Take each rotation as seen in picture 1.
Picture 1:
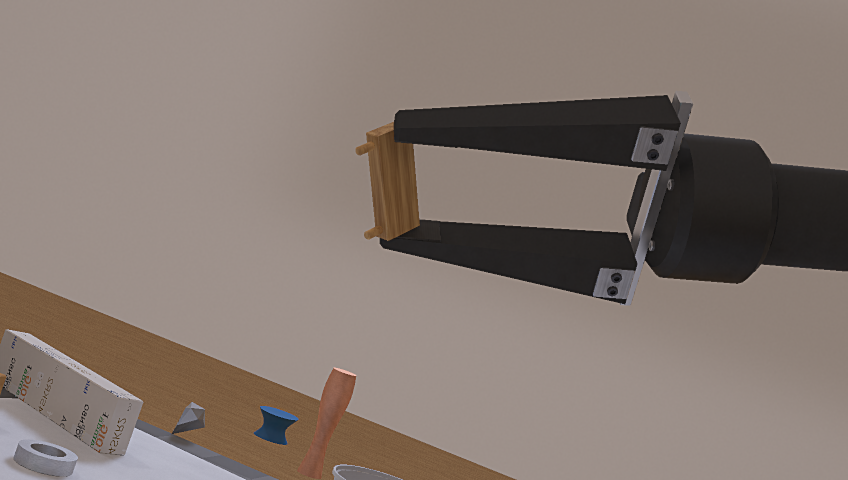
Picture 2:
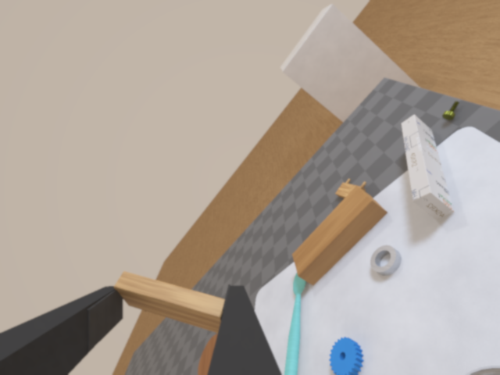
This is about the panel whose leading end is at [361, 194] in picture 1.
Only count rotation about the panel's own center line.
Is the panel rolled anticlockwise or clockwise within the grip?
anticlockwise
